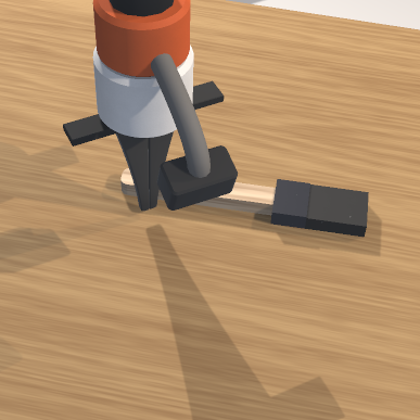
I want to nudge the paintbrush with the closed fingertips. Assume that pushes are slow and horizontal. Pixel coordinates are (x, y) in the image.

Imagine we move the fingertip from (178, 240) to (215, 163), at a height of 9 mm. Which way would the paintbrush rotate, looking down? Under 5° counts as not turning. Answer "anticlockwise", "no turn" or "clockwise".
clockwise
